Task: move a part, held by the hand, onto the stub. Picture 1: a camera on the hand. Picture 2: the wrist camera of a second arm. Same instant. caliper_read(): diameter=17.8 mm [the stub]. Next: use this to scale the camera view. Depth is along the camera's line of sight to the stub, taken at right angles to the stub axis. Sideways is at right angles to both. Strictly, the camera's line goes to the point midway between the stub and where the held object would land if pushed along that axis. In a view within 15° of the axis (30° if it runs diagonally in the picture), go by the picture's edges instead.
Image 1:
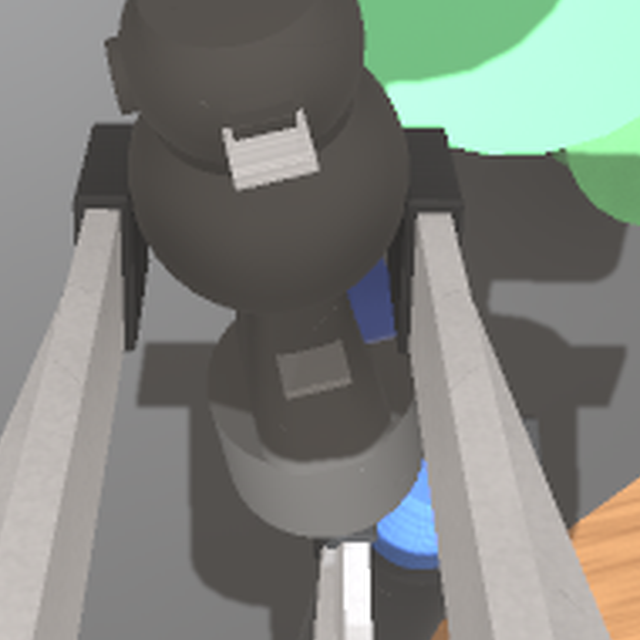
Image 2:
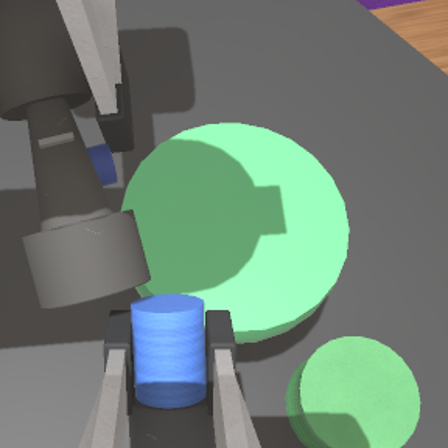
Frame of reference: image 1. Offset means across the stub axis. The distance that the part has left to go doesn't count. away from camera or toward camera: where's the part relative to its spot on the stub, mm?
toward camera, 7.8 mm
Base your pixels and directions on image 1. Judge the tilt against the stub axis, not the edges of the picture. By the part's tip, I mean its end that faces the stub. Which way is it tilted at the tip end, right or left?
right
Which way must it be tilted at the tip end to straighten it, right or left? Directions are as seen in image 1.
left
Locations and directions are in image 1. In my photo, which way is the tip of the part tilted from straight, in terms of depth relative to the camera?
Toward the camera
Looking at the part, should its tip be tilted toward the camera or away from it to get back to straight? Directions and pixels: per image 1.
away
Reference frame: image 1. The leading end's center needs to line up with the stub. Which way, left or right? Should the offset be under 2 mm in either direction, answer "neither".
Right
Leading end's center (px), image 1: (325, 444)
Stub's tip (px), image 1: (442, 445)
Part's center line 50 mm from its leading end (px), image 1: (276, 209)
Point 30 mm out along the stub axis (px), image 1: (485, 343)
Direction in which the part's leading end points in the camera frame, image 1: [0.14, 0.73, 0.66]
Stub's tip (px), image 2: (167, 302)
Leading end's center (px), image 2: (96, 293)
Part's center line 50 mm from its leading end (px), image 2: (41, 89)
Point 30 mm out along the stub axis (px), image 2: (162, 179)
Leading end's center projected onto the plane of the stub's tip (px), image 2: (97, 307)
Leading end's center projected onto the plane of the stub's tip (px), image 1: (323, 454)
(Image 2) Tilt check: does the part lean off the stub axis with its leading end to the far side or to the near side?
Near side
